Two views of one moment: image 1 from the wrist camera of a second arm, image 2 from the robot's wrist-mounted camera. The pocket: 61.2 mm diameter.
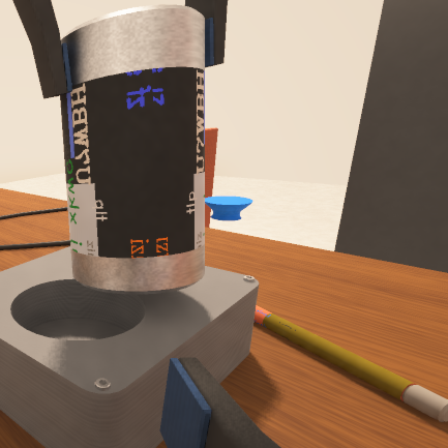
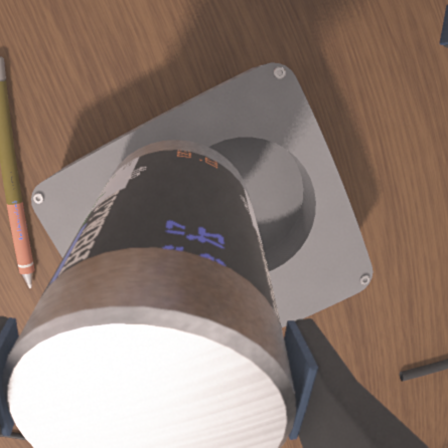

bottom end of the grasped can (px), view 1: [135, 275]
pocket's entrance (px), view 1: [76, 304]
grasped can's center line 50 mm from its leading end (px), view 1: [131, 164]
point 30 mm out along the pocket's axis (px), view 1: [74, 243]
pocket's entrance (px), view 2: [245, 210]
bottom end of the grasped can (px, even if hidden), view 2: [176, 209]
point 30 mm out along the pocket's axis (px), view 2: [253, 235]
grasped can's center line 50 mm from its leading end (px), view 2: [166, 280]
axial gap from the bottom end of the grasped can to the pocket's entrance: 12 mm
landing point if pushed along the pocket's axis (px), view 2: [178, 201]
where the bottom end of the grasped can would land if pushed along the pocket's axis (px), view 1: [134, 298]

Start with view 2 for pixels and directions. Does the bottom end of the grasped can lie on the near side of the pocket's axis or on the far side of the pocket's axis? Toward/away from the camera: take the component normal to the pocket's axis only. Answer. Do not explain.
near side

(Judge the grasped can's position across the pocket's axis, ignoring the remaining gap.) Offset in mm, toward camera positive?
6 mm

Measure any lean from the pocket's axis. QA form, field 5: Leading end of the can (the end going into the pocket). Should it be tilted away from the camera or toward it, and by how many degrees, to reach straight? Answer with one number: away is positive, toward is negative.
7°

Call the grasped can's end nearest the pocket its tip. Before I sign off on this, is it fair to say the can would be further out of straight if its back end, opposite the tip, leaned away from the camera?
Yes

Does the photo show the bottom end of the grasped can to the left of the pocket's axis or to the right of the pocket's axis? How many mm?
left, 27 mm

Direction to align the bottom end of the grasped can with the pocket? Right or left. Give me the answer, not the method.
right

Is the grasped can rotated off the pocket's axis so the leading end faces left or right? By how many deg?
right, 1°
